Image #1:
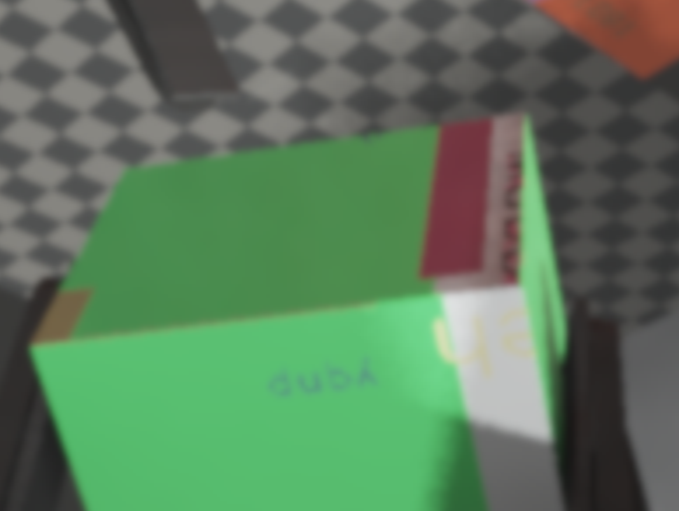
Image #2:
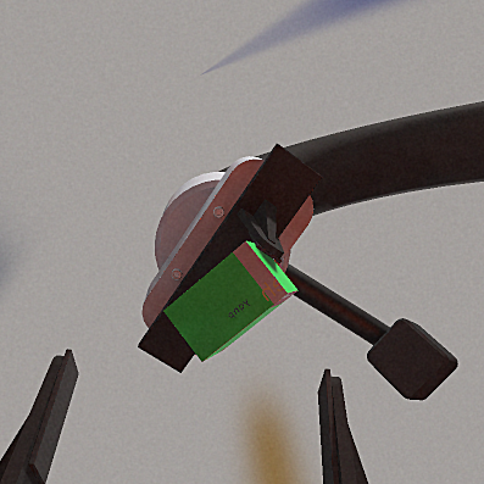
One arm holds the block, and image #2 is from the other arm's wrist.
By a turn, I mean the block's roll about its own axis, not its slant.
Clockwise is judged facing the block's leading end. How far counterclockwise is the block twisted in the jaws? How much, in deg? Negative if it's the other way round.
-14

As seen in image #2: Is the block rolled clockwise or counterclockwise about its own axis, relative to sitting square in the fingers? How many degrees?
Clockwise, 14°

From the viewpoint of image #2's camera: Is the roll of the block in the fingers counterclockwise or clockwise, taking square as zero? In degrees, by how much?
Clockwise, 14°

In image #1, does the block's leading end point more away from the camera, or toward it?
Away
